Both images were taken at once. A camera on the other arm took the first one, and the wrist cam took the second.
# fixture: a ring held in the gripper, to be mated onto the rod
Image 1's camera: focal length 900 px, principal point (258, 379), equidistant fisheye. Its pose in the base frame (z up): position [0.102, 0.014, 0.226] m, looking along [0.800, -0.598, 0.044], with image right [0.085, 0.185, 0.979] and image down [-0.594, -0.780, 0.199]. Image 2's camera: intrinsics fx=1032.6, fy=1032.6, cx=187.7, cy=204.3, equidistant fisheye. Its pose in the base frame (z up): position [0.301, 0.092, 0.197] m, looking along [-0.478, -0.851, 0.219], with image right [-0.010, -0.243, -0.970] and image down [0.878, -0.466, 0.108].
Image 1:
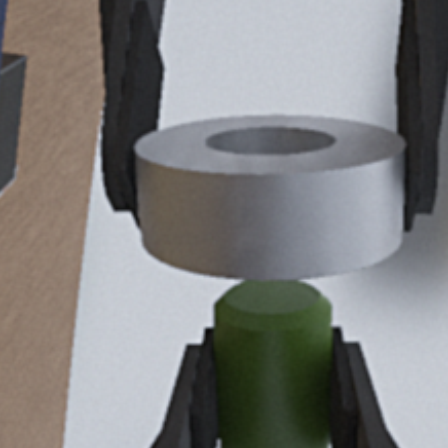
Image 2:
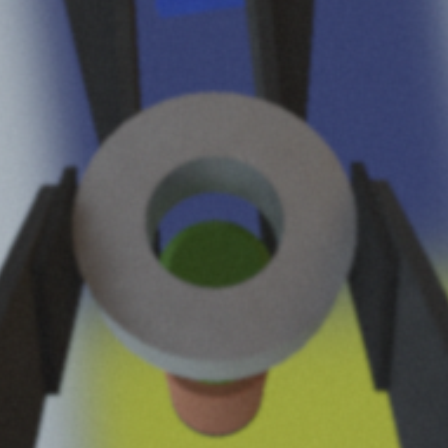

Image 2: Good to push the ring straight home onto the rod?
Yes. It's lined up and straight, so slide it straight on.
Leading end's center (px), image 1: (271, 234)
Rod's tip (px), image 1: (272, 294)
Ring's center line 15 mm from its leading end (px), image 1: (270, 142)
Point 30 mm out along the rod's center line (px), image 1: (269, 112)
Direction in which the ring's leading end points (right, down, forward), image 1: [0.02, 0.88, 0.47]
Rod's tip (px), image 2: (215, 270)
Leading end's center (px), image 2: (215, 252)
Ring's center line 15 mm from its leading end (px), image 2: (214, 221)
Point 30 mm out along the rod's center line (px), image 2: (214, 211)
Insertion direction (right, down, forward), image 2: [0.03, 0.34, 0.94]
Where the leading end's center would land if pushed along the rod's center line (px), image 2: (215, 270)
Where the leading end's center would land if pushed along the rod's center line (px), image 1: (272, 294)
